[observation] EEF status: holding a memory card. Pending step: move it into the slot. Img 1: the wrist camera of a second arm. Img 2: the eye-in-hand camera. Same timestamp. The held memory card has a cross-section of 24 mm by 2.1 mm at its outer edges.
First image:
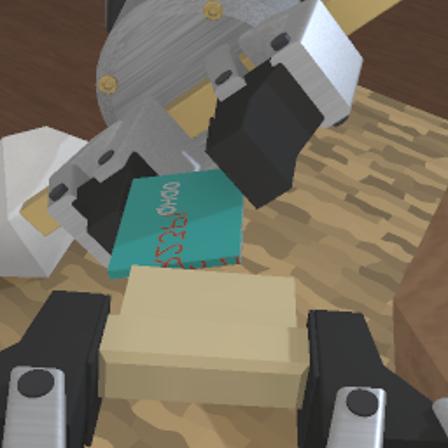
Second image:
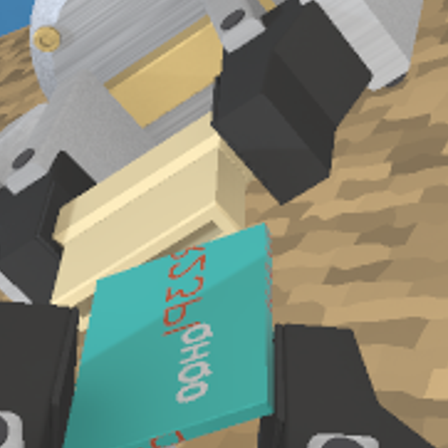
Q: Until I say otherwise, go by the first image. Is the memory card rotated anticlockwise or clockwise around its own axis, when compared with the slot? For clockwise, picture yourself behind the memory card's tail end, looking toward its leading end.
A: clockwise

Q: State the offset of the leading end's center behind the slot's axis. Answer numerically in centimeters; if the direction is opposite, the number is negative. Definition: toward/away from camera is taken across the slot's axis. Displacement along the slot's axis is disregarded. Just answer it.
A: -0.04

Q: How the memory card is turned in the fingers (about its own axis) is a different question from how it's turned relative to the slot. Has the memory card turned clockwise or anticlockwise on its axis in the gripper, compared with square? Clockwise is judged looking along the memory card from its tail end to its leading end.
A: anticlockwise
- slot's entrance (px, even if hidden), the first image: [212, 284]
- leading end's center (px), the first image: [174, 267]
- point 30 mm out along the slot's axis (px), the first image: [221, 194]
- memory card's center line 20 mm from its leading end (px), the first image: [184, 206]
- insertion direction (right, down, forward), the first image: [0.06, 0.46, -0.88]
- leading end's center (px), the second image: [183, 256]
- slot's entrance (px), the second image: [146, 270]
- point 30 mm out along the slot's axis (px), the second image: [122, 437]
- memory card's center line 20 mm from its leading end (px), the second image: [173, 362]
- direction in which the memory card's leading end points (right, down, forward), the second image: [-0.05, -0.45, 0.89]
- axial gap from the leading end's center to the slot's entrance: 0.32 cm
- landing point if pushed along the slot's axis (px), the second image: [185, 241]
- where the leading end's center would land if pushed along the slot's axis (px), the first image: [172, 279]
